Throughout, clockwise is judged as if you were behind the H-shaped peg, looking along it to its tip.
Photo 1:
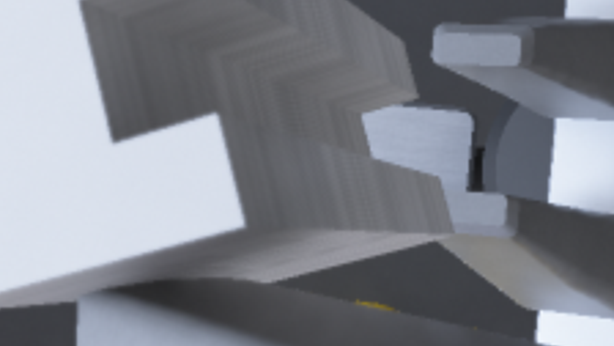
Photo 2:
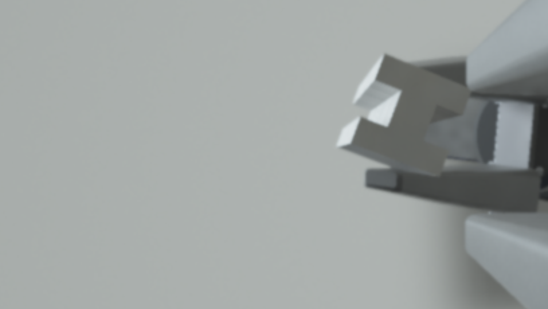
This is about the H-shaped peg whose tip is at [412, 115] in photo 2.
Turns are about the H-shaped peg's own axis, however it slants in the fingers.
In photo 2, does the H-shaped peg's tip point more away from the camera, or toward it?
Toward
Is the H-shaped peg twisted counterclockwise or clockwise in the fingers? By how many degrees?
Counterclockwise, 16.5°
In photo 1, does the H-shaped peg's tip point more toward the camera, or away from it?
Away
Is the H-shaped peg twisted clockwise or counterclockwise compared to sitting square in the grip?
Counterclockwise
